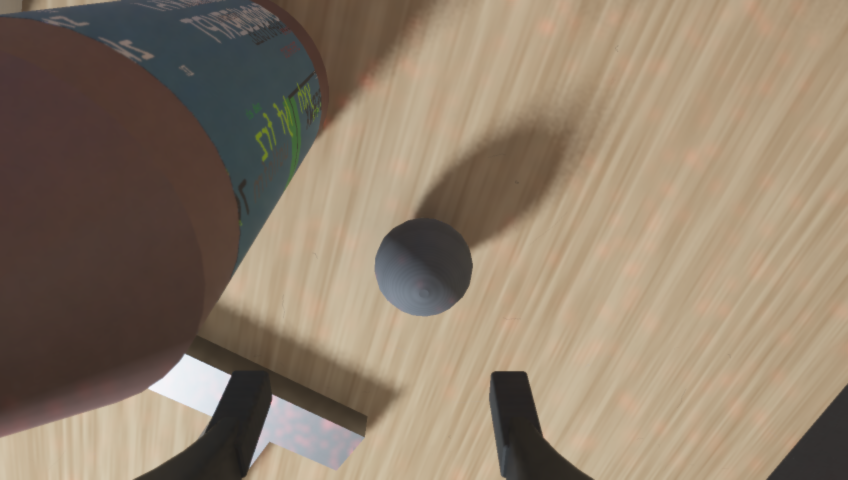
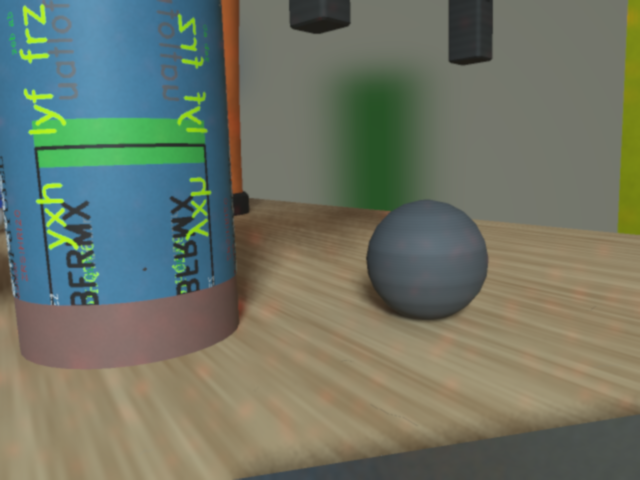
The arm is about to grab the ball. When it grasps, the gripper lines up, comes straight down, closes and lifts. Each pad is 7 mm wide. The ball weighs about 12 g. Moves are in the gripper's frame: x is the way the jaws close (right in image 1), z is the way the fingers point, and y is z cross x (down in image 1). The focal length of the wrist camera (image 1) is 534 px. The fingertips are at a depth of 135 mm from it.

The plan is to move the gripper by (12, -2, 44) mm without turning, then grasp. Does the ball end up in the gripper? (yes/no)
no

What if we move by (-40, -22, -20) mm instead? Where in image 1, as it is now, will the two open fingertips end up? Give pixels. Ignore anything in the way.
(31, 369) and (308, 370)

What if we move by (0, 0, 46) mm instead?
(307, 287) and (475, 287)

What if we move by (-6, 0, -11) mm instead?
(233, 418) and (468, 418)

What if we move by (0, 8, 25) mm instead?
(295, 346) and (478, 347)
